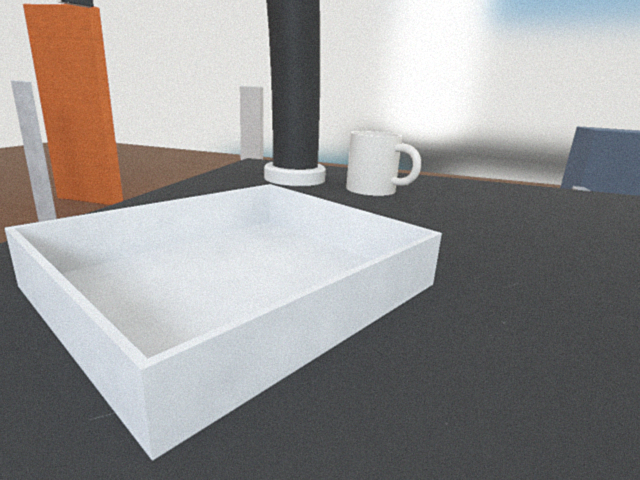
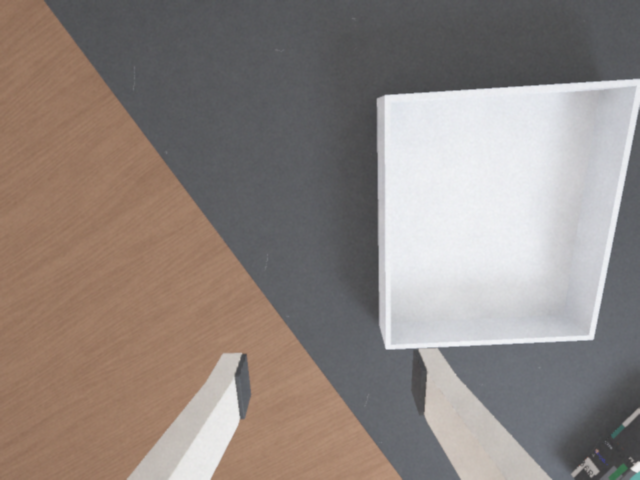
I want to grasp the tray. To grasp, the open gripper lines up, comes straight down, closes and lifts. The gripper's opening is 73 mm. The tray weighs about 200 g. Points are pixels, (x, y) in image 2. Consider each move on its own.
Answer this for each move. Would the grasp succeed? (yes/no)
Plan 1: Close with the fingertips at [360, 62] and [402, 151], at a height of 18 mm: yes
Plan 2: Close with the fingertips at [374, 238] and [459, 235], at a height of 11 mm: yes
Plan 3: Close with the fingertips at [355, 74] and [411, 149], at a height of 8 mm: yes
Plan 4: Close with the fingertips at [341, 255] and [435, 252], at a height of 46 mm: no
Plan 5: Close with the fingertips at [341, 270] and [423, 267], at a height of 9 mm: yes
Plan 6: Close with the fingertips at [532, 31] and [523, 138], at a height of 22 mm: yes
